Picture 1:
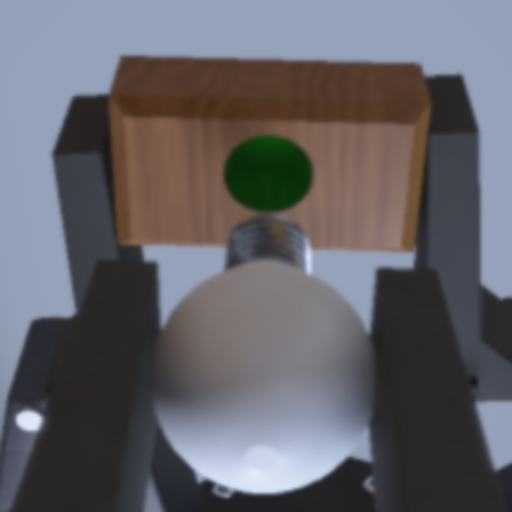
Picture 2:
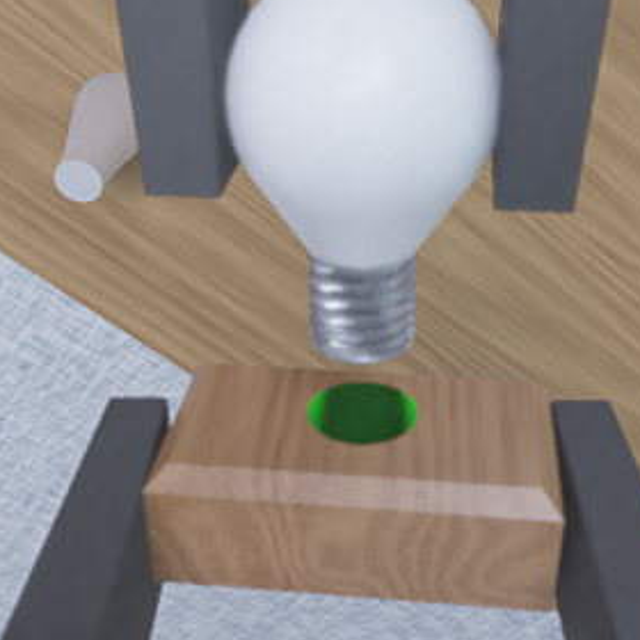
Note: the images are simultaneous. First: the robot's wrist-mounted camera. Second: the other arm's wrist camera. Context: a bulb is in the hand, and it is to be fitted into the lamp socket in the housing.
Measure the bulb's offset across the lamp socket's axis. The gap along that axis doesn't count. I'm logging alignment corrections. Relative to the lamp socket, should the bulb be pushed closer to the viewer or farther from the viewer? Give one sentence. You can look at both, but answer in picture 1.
It should be pushed closer to the viewer.
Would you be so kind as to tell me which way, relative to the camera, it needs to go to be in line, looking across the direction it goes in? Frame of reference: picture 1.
Toward the camera
